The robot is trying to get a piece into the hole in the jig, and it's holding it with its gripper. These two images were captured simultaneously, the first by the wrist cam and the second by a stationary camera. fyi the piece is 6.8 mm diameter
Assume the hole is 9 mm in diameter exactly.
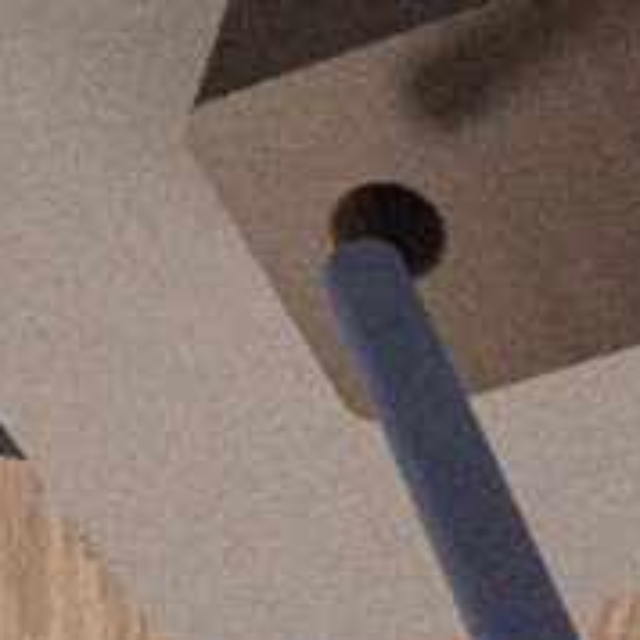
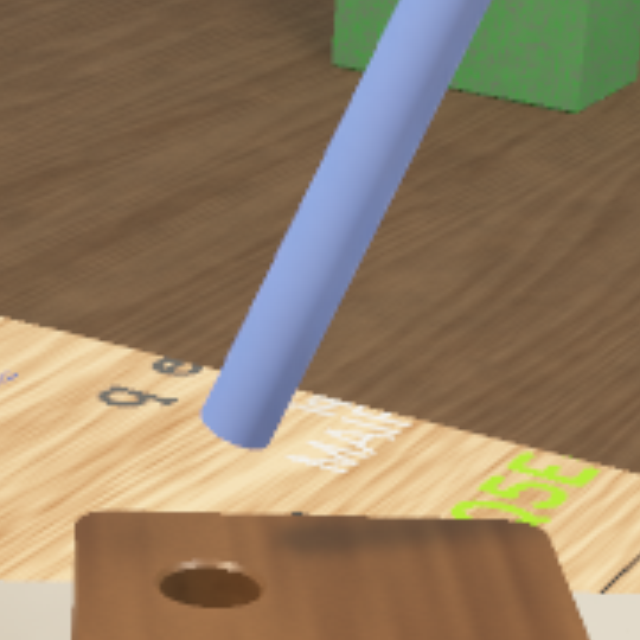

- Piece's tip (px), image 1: (363, 277)
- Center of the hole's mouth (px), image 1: (388, 233)
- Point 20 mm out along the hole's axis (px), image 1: (358, 376)
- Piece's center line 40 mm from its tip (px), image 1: (509, 604)
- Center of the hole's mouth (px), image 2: (211, 583)
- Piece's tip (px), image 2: (235, 426)
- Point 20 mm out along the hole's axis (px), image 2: (223, 374)
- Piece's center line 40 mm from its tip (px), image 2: (425, 40)
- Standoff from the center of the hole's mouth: 13.4 mm
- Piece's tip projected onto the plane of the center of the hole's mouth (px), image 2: (227, 563)
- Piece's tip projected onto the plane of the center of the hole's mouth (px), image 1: (383, 184)
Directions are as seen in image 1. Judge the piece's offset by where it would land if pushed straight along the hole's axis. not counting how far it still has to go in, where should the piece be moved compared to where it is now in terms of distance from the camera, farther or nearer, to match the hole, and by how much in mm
farther, 4.5 mm
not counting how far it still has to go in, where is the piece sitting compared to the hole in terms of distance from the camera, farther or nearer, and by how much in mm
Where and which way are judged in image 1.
nearer, 4.5 mm
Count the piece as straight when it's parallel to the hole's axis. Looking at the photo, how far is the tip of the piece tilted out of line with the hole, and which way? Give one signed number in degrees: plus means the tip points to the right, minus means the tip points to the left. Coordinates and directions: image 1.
-20.8°
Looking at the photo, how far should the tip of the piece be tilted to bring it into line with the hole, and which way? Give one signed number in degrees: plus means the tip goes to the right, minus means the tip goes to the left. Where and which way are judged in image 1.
20.8°
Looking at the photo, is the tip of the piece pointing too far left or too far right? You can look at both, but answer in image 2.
It's pointing too far left.
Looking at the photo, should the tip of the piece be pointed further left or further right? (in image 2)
It should be pointed further right.
